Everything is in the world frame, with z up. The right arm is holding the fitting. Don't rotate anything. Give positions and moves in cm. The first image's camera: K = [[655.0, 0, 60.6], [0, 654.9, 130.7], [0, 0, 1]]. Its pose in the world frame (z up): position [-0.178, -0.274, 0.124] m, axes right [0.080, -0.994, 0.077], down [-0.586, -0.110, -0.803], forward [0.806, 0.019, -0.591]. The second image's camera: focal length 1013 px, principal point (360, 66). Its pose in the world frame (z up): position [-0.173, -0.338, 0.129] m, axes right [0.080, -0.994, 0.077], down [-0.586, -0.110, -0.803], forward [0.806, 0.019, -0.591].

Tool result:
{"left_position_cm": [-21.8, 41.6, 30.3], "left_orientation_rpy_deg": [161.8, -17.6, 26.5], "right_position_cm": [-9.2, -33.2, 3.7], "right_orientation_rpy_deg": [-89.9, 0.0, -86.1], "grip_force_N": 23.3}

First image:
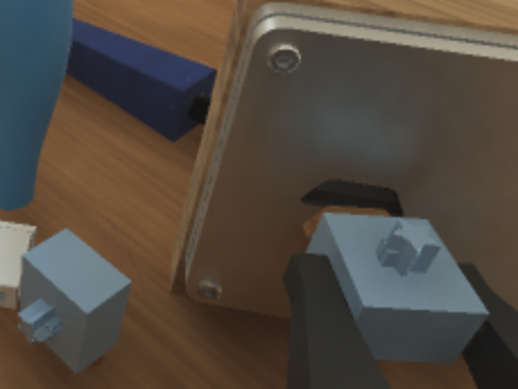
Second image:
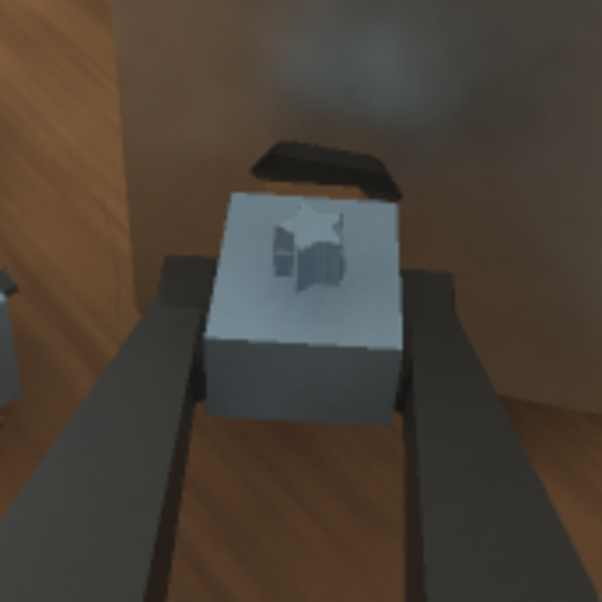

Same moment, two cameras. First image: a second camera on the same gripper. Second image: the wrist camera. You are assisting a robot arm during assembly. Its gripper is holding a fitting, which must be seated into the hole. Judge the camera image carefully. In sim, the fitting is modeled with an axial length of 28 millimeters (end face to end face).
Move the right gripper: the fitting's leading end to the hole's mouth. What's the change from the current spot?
[0.4, -0.1, 0.2]
